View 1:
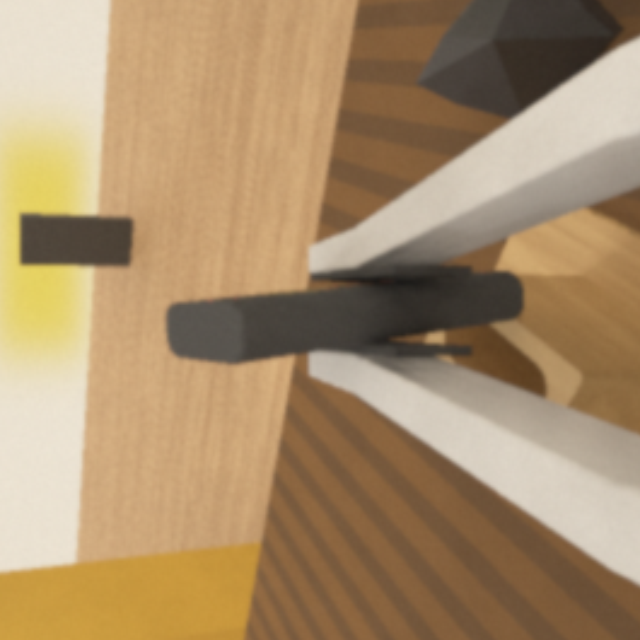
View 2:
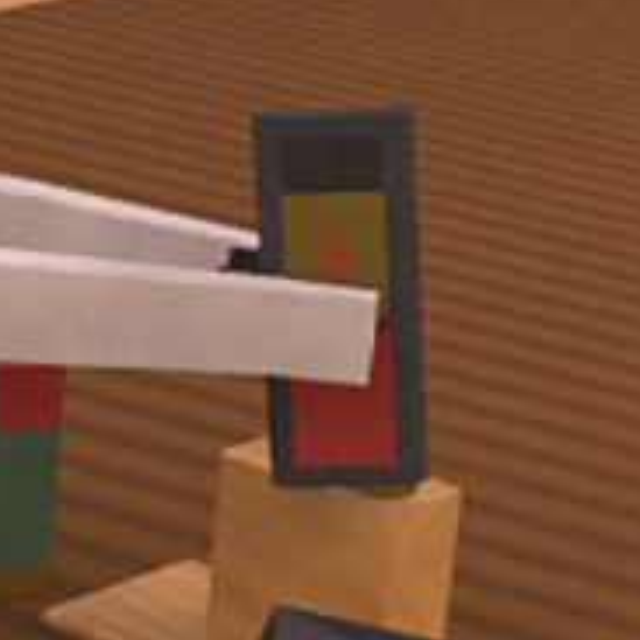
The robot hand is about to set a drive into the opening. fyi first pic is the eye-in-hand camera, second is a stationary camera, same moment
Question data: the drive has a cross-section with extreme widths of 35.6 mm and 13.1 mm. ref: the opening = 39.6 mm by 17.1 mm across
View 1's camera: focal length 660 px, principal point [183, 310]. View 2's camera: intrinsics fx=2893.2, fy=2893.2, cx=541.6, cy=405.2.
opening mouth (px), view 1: [490, 361]
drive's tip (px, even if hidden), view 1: [466, 296]
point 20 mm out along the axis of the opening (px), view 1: [428, 363]
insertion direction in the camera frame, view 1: [0.96, 0.00, 0.30]
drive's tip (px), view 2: [350, 480]
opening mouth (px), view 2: [341, 471]
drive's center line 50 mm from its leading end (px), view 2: [339, 262]
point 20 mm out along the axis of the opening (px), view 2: [350, 389]
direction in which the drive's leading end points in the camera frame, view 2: [0.03, 0.98, 0.21]
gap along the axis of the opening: 4.5 mm
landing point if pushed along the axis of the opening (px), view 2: [348, 498]
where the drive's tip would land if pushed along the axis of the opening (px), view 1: [480, 296]
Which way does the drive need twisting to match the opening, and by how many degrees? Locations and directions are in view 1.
Clockwise, 31.5°
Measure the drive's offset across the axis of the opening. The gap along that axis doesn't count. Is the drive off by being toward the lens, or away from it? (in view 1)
Away from the lens, 3.2 mm.
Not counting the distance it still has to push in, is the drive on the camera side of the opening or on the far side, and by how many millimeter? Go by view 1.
On the far side, 3.2 mm.
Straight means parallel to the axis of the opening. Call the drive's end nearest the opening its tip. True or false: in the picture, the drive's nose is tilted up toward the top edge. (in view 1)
True
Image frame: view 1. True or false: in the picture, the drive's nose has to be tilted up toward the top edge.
False
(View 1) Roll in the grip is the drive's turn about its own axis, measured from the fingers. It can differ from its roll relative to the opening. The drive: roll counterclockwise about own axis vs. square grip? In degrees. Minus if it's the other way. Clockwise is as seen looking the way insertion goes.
0.5
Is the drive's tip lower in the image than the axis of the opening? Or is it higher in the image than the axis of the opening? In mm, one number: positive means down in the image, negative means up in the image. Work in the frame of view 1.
-17.6
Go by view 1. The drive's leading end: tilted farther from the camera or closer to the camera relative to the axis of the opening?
farther
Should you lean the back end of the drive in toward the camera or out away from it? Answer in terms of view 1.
away
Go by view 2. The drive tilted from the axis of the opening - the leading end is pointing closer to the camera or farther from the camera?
closer
